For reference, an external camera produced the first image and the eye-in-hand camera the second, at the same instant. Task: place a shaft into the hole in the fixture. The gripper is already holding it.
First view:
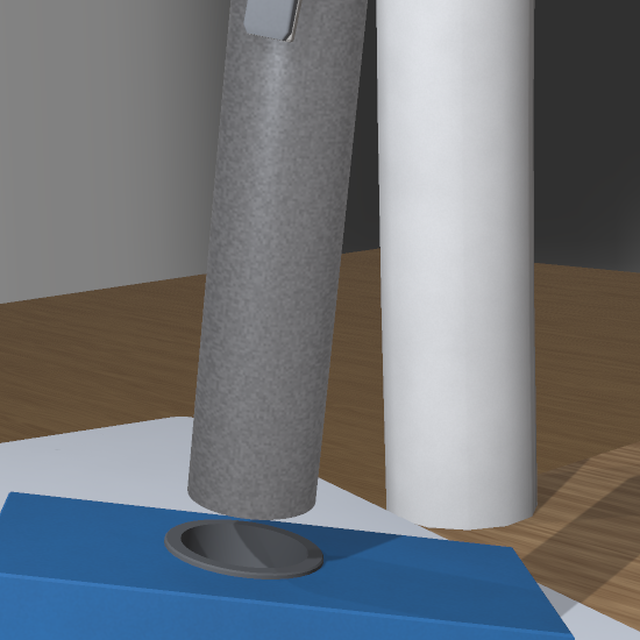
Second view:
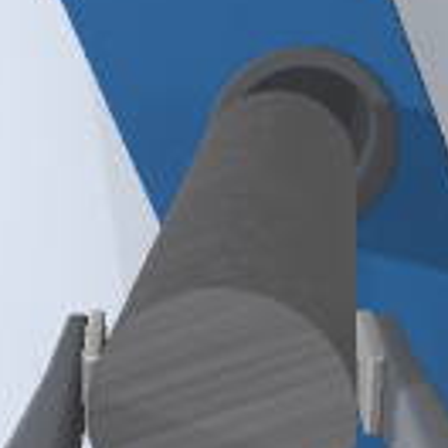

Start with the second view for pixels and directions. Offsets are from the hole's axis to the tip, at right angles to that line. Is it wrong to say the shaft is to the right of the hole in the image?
Yes
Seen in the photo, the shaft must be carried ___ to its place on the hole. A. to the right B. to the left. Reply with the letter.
A
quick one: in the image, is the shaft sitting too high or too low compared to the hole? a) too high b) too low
b
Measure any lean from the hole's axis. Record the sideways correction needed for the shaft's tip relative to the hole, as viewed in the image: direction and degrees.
Left, 5°
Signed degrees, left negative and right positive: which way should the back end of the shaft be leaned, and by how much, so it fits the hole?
+5°
